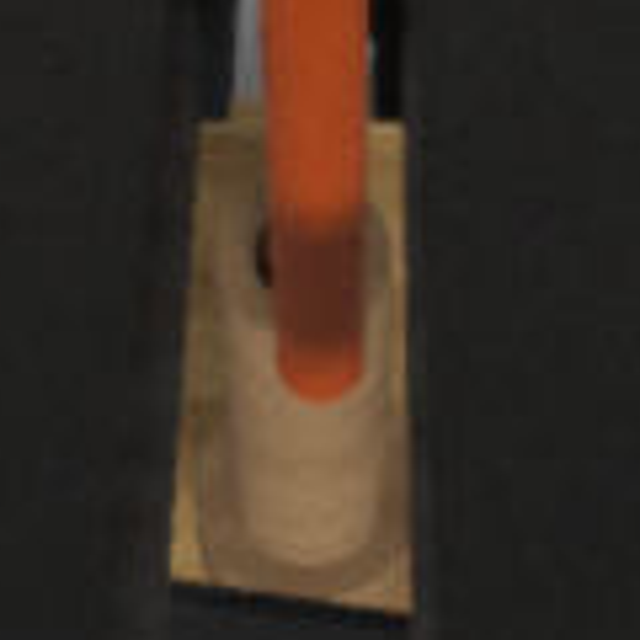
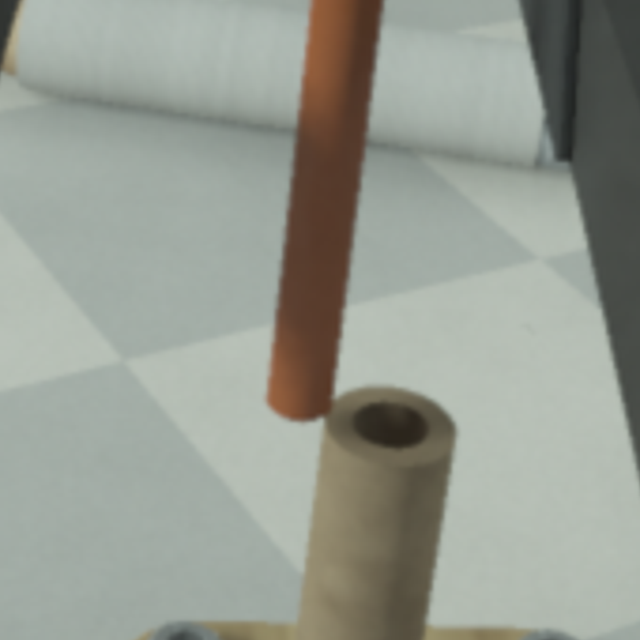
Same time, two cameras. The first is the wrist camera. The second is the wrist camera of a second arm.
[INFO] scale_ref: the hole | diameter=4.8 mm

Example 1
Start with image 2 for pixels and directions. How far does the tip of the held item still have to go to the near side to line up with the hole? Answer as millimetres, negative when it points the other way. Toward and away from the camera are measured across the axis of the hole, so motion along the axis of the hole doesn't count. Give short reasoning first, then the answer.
Image 2: lower end at [298, 405], hole at [390, 425]
Image 1: lower end at [320, 362], hole at [304, 254]
Let g be the gap along the axis, d the offset away from image 2's camera, and s the offset to the right in image 2
s ≈ -5.7 mm
In image 2 it looks 0.3 mm out along the axis: 0.82 g + 0.58 d + 0.01 s = 0.3
In image 1 it looks 0.6 mm across the axis (right is positive): -0.96 d + 0.27 s = 0.6
Solving: g = 2.0 mm, d = -2.2 mm
Answer: -2.2
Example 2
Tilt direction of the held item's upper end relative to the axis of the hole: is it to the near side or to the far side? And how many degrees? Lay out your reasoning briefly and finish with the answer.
If it were straight, the held item would be seen about 55° from end-on
It's seen about 55° from end-on
Its upper end leans 55 - 55 = 0°
Answer: 0°
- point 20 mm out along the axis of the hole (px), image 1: [300, 71]
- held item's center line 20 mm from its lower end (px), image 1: [317, 187]
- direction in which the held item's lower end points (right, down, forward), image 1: [0.00, 0.50, 0.87]
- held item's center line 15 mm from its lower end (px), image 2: [324, 191]
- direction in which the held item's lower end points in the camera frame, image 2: [-0.10, 0.91, 0.40]
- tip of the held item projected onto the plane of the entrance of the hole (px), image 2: [295, 433]
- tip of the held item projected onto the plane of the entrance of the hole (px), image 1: [320, 378]
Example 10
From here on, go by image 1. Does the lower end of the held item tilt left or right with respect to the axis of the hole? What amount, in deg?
0°
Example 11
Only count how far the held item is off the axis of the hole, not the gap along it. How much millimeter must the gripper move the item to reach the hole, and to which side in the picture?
0.7 mm to the left
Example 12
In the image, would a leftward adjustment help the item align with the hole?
Yes
